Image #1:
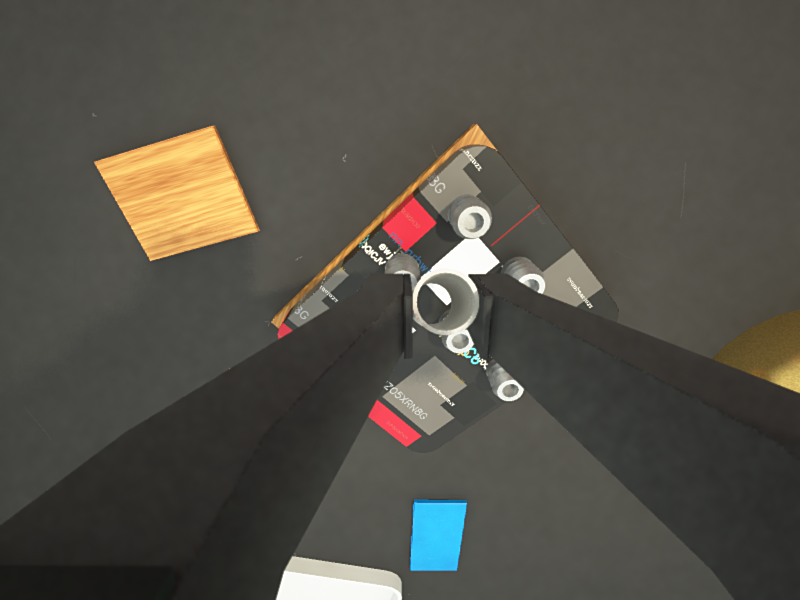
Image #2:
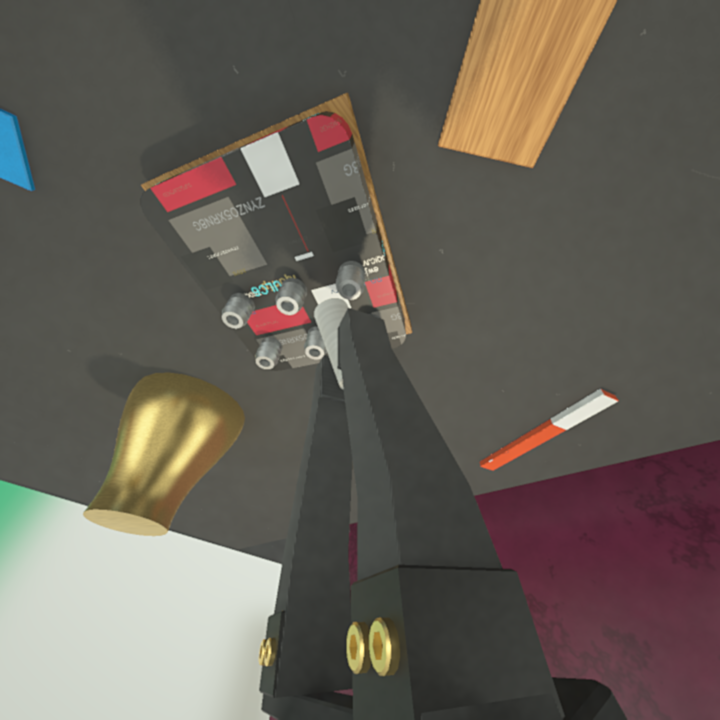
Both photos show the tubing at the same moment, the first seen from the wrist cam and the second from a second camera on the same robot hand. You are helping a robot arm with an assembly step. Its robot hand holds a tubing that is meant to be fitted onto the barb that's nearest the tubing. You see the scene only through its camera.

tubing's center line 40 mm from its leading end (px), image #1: (445, 301)

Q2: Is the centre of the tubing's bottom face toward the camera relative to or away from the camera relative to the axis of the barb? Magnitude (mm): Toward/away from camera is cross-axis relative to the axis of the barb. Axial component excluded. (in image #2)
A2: away, 8.8 mm

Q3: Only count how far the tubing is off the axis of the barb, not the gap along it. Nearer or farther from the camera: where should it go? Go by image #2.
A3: nearer
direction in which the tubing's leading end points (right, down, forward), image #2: [-0.33, -0.78, 0.53]
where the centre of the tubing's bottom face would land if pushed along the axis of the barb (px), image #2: (333, 302)

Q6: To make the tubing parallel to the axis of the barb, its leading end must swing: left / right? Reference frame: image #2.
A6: right

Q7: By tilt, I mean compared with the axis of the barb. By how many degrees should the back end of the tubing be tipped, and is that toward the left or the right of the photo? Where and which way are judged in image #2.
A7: 25°, toward the left.
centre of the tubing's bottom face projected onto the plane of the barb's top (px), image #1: (429, 295)

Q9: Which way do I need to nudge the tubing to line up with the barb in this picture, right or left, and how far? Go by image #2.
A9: Right, 6.6 mm

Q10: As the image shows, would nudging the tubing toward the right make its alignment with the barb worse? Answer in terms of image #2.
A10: No
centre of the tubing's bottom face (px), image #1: (430, 303)
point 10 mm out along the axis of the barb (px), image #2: (347, 301)
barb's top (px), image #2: (349, 290)
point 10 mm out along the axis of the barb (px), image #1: (403, 295)
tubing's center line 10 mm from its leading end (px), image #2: (337, 325)
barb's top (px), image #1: (402, 284)
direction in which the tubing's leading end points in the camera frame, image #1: [-0.01, 0.02, 1.00]
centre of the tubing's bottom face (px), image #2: (331, 310)

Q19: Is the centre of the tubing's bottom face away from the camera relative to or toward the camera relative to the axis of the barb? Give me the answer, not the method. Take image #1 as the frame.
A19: away

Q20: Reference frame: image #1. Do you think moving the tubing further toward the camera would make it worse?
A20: No

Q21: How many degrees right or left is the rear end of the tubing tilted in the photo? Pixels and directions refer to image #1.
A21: 3° right.
